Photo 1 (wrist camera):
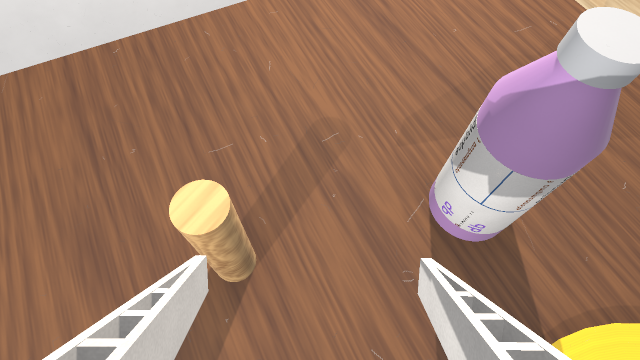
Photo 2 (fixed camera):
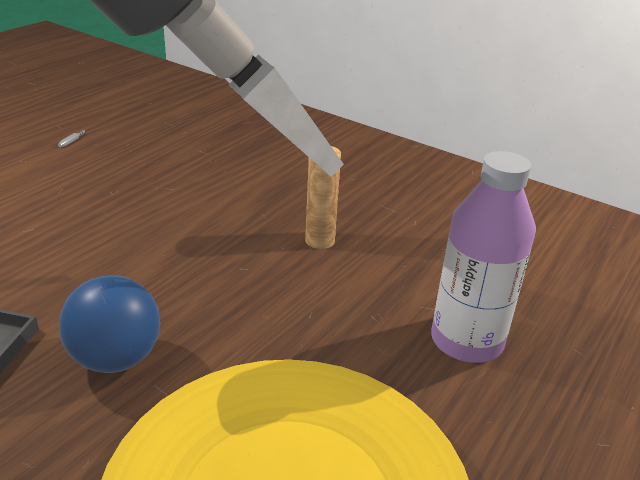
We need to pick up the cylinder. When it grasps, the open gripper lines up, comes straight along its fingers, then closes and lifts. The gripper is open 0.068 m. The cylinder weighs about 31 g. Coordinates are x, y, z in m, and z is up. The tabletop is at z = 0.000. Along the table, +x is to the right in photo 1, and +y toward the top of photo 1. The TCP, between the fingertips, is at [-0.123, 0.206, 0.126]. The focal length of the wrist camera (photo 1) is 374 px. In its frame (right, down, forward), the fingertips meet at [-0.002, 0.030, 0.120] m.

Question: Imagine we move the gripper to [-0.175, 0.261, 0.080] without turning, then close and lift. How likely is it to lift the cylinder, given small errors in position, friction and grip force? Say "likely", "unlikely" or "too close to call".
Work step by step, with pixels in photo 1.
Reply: Open fingertips: [141, 184] and [278, 186]
Their height above the table: 0.080 m
Way in: clear.
The fingers overlap it by 0.018 m from their tips.
Width at the pads: 0.026 m
Once gripped, the pads press on it head-on.
Weight: about 31 g
Center of mass: [221, 239]
The pads can hold that.
Answer: likely

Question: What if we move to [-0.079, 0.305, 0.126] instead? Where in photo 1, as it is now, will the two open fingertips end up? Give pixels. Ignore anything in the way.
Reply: [338, 51] and [490, 54]
